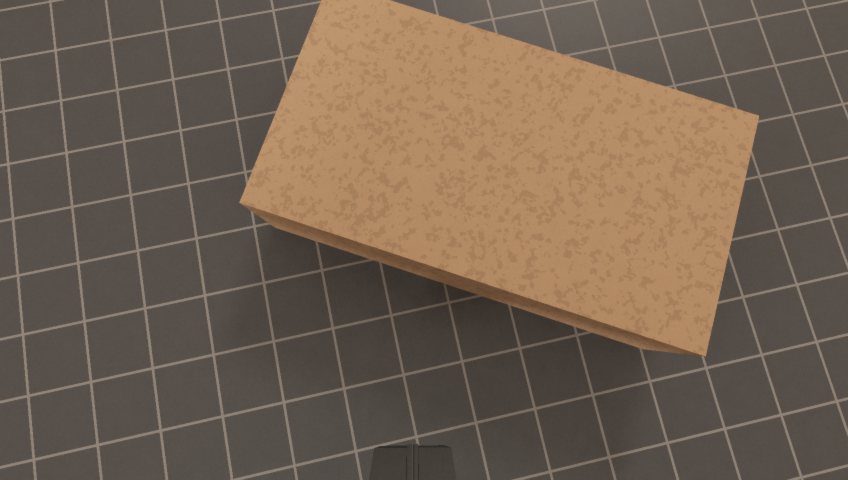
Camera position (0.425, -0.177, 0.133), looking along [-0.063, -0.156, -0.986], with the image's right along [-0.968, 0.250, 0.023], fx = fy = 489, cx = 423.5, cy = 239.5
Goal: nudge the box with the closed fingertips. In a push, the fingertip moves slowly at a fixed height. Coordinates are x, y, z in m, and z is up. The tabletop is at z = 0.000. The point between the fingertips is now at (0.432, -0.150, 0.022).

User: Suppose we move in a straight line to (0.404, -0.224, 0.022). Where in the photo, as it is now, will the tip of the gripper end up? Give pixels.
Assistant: (451, 108)

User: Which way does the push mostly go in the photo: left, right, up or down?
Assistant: up

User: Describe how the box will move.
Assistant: It slides, and turns clockwise by about 20° (seen from above).

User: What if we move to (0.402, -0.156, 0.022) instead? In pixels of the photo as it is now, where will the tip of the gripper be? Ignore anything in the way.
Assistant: (538, 390)
